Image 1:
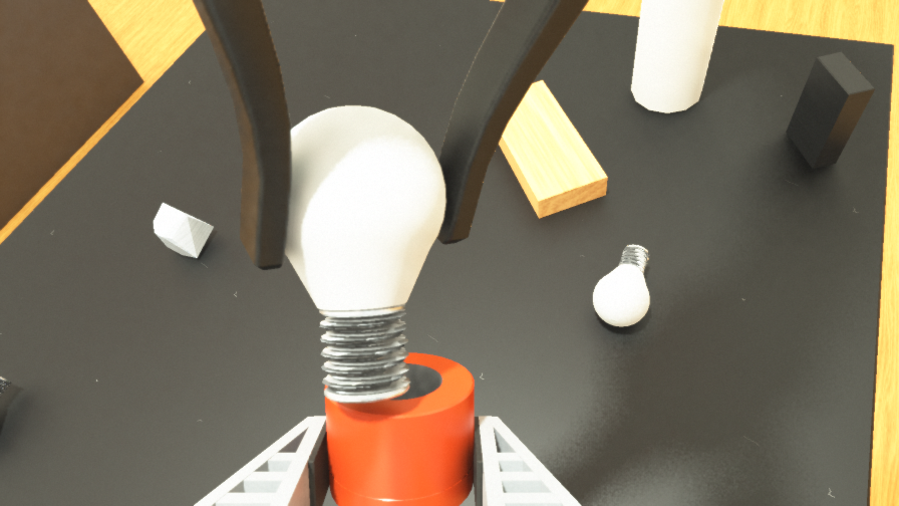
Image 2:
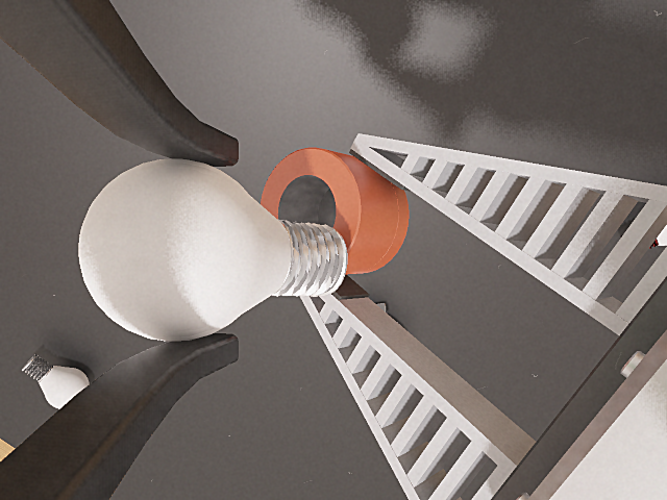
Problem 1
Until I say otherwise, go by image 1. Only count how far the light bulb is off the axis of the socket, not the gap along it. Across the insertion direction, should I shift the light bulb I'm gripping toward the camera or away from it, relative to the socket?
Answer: I should shift it away from the camera.
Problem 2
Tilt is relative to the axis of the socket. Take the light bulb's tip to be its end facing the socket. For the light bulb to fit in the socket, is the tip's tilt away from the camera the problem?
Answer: No
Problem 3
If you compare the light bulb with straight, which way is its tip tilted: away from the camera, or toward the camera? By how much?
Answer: Toward the camera, 11.5 degrees
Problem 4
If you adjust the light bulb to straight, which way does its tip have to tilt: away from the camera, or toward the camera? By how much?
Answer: Away from the camera, 11.5 degrees
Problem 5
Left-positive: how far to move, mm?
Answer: -7 mm
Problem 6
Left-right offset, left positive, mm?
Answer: 7 mm
